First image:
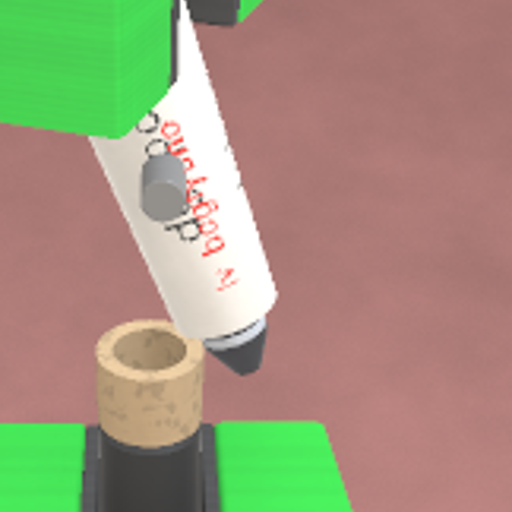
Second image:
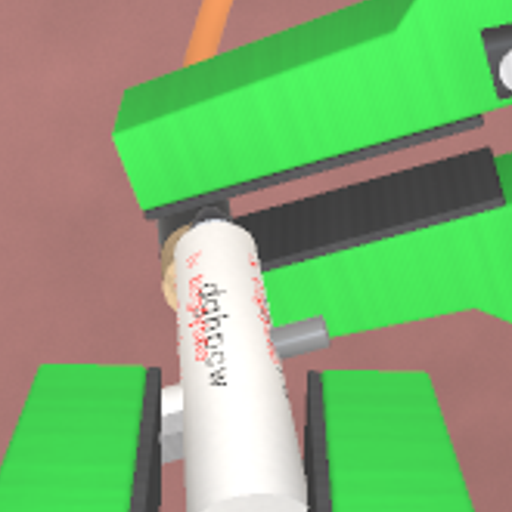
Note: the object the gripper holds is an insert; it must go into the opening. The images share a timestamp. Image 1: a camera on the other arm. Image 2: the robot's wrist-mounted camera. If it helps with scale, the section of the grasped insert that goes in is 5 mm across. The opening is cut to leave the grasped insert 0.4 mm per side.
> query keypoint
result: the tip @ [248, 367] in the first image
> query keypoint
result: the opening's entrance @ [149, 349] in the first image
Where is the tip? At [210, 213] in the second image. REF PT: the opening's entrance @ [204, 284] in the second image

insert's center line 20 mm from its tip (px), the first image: [157, 132]
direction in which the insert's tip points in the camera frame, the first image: [0.34, 0.83, 0.44]
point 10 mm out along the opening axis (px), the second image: [211, 330]
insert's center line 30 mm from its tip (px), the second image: [241, 456]
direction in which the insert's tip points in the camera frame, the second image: [-0.10, -0.74, 0.66]
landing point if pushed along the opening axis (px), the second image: [209, 211]
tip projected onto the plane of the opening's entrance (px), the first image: [247, 372]
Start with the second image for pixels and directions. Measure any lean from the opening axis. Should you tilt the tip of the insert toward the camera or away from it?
away
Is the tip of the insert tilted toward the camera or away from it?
toward
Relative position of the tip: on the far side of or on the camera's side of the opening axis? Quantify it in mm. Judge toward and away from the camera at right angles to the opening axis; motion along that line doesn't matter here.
camera's side, 8 mm
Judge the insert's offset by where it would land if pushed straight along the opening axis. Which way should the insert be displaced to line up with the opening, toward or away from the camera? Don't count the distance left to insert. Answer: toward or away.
away
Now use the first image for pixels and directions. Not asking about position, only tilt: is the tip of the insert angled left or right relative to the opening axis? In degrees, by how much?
right, 20°
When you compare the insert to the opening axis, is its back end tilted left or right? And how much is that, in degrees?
left, 20°
